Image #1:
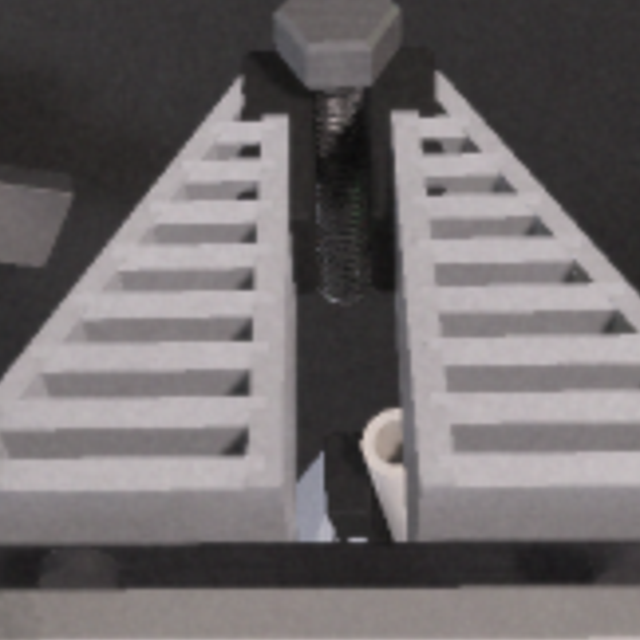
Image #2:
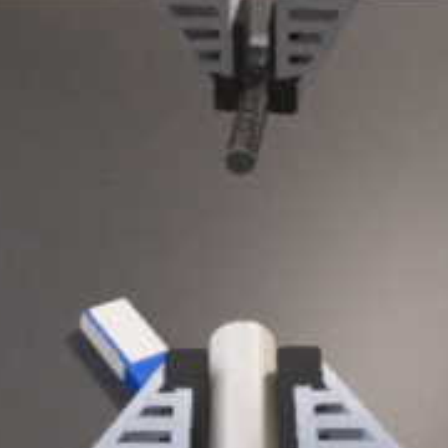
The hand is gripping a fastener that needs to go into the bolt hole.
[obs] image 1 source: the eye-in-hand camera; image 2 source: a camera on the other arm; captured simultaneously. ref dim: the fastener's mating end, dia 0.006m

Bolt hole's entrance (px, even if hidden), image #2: (242,344)
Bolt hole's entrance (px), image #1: (398,442)
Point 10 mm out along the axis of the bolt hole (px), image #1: (388,406)
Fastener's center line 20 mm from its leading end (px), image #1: (341,166)

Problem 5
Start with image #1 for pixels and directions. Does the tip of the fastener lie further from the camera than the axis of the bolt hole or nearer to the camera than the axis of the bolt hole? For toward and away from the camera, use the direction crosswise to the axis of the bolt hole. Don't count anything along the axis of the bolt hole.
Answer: Nearer

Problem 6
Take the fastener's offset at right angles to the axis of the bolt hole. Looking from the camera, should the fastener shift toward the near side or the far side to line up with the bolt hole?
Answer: Far side
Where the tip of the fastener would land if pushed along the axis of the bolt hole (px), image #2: (242,329)
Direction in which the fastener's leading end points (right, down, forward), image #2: [-0.17, 0.72, -0.68]
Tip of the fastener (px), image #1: (344,282)

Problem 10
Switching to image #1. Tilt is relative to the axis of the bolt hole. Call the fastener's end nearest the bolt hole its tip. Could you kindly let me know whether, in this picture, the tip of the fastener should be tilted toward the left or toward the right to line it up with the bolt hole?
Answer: The tip should be tilted toward the right.

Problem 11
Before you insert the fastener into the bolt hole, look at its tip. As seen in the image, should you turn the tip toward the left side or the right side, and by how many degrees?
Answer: The right side, 9 degrees
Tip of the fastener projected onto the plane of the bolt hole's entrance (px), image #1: (401,465)
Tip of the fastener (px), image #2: (239,162)
